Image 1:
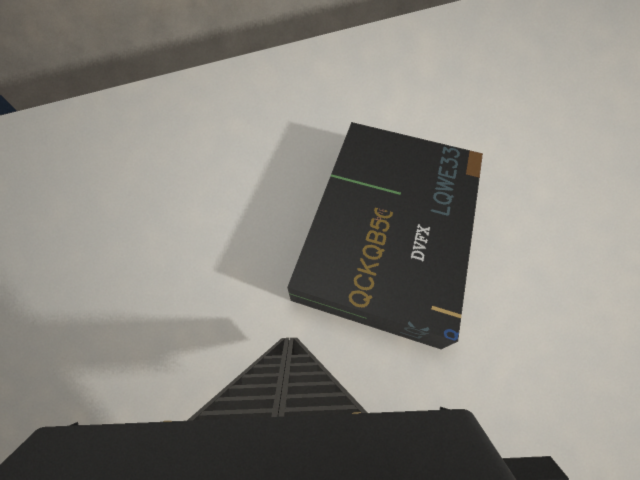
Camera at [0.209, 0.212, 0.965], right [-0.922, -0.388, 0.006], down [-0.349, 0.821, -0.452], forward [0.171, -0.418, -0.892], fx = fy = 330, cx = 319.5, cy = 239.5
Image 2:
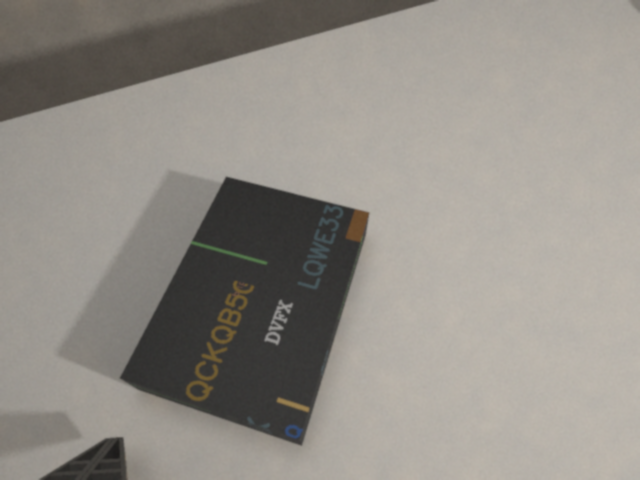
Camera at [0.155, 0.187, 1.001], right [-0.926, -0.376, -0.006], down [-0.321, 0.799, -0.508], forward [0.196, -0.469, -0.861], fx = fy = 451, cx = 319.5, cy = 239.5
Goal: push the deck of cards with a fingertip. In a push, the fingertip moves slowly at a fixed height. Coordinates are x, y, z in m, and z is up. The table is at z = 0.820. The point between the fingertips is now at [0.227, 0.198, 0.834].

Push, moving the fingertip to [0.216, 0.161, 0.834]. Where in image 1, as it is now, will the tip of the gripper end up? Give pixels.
[350, 273]

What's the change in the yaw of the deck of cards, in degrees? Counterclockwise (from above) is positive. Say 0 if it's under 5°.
0
